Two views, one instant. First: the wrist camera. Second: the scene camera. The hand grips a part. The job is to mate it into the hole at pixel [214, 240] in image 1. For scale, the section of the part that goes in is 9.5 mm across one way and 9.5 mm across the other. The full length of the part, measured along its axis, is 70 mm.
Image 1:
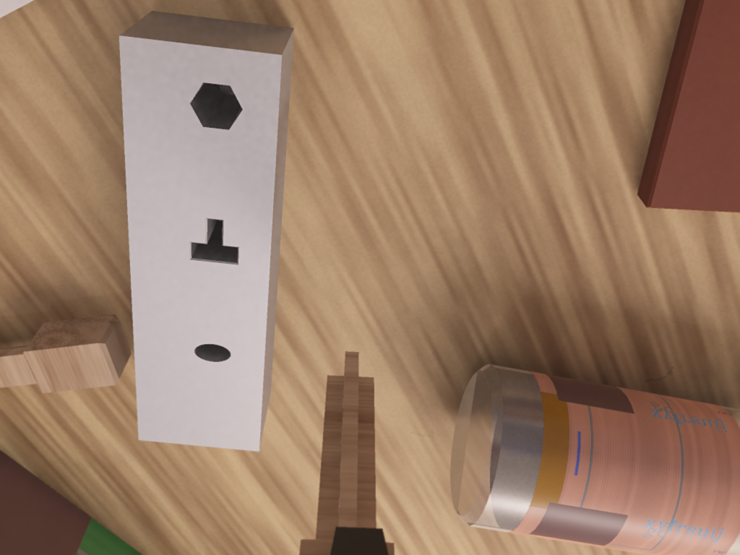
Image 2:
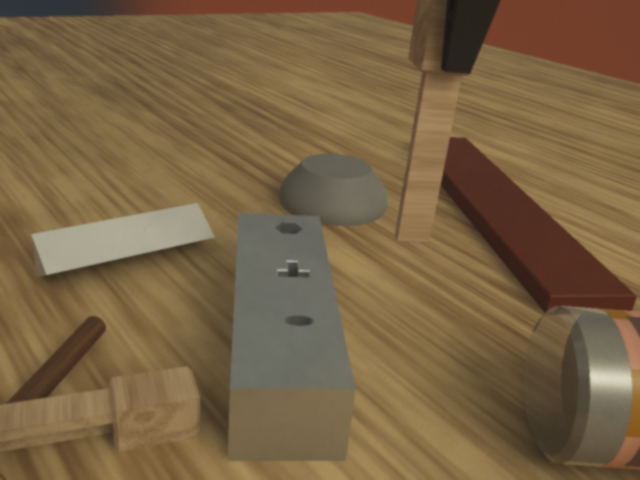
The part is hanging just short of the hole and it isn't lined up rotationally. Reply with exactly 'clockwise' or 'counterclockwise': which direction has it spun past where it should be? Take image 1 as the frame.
counterclockwise
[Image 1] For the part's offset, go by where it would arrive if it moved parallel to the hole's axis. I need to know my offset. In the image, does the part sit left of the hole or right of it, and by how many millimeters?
Right of it, 33 mm
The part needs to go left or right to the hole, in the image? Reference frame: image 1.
Left
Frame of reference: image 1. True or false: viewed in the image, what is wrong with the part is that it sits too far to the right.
True
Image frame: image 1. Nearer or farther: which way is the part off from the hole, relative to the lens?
Farther
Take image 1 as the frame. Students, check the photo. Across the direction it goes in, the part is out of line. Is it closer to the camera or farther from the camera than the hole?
Farther
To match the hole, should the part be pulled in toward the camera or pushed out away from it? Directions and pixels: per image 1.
Pulled in
